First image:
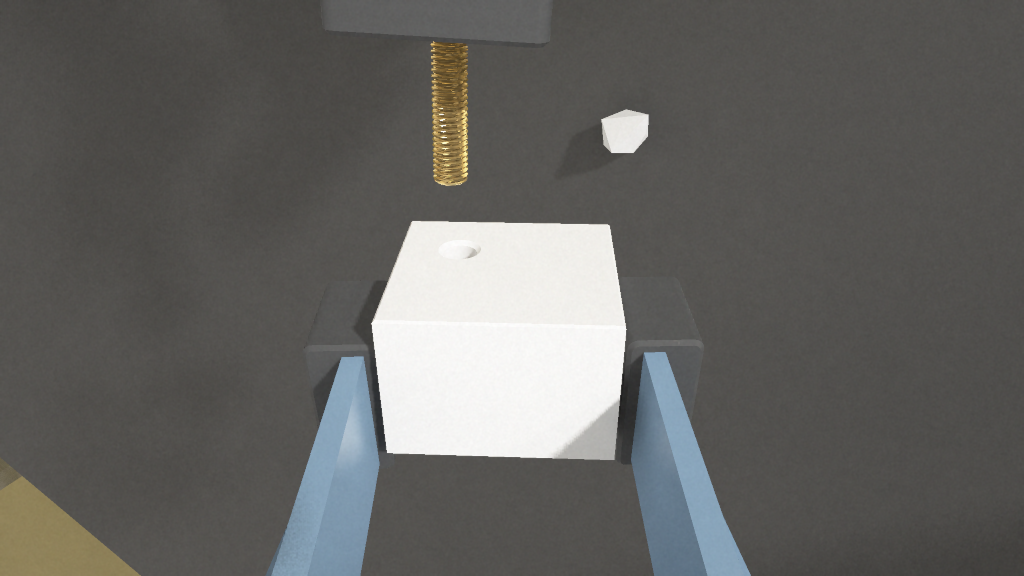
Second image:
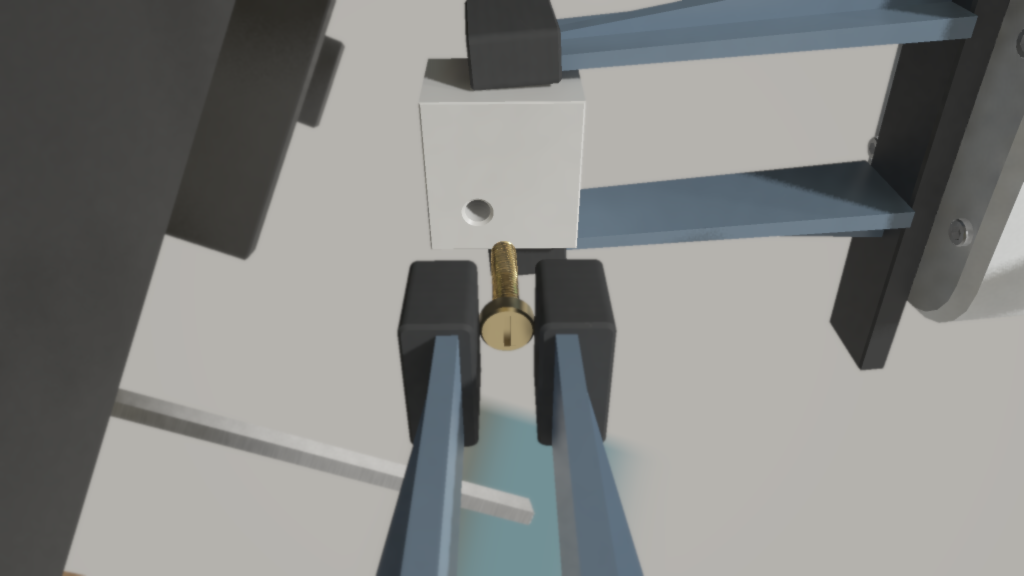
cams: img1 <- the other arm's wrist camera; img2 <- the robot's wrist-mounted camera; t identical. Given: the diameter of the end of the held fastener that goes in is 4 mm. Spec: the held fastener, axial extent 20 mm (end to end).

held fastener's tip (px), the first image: (450, 179)
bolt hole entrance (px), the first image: (459, 249)
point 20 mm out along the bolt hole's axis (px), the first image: (452, 93)
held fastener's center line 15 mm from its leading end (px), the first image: (449, 45)
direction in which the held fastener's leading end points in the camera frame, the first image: [-0.03, 0.85, 0.53]
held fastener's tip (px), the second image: (503, 250)
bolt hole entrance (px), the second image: (477, 212)
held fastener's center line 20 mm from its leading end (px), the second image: (507, 330)
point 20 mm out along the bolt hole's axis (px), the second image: (474, 283)
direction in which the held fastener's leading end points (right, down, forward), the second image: [-0.03, -0.58, 0.81]
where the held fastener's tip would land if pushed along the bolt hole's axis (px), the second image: (503, 212)
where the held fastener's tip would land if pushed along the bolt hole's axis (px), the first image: (454, 265)

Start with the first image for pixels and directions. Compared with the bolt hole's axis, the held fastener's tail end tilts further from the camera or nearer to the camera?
nearer

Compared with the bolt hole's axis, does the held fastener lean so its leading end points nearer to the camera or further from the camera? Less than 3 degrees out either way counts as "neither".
neither

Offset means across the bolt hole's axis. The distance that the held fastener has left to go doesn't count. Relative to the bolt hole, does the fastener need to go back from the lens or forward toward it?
Back from the lens, 4.3 mm.

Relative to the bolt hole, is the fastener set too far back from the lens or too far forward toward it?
Too far forward toward the lens, 4.3 mm.

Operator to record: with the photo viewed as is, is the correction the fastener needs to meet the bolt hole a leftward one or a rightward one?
Rightward

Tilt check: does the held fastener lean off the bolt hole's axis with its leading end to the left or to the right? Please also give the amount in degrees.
left, 2.0 degrees

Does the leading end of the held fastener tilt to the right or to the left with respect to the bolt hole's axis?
left

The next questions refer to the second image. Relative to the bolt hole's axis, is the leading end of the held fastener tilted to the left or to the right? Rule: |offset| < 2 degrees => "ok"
ok
